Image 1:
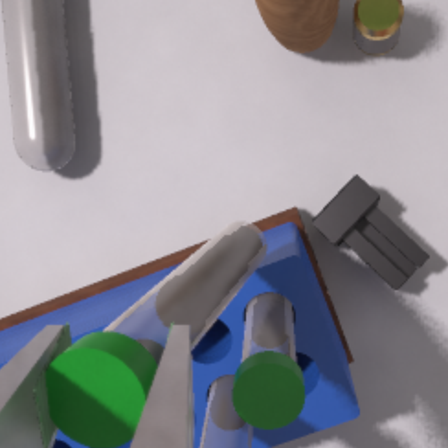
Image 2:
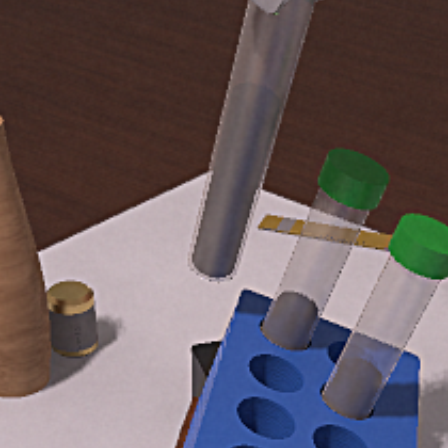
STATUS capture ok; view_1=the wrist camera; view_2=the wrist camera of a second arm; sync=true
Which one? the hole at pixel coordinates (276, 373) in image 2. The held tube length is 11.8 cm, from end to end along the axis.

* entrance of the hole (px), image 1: [206, 340]
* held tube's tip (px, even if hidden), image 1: [242, 245]
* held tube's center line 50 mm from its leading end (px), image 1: [200, 289]
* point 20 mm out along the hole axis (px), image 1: [201, 361]
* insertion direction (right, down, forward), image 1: [0.00, -0.30, 0.95]
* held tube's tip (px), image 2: [212, 266]
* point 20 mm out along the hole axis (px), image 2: [298, 325]
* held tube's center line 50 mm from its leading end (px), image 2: [244, 141]
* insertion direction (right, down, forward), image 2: [-0.35, 0.69, 0.63]
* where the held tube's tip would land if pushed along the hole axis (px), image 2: [201, 296]
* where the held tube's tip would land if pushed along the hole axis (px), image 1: [244, 236]
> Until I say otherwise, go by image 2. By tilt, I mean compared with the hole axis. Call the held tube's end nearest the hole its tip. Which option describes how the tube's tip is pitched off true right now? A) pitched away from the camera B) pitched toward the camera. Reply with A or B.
A
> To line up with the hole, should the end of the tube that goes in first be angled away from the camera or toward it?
toward
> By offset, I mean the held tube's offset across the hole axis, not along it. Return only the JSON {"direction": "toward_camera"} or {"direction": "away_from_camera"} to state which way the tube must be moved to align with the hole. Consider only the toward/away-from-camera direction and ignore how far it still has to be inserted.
{"direction": "toward_camera"}
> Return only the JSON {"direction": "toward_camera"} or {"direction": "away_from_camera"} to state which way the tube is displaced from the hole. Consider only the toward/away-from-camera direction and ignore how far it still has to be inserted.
{"direction": "away_from_camera"}
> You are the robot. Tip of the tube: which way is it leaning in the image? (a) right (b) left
a
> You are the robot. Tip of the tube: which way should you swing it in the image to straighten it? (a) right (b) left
b
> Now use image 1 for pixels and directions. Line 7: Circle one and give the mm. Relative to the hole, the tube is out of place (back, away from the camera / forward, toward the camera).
Forward, toward the camera, 41.9 mm
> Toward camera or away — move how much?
41.9 mm away from the camera.
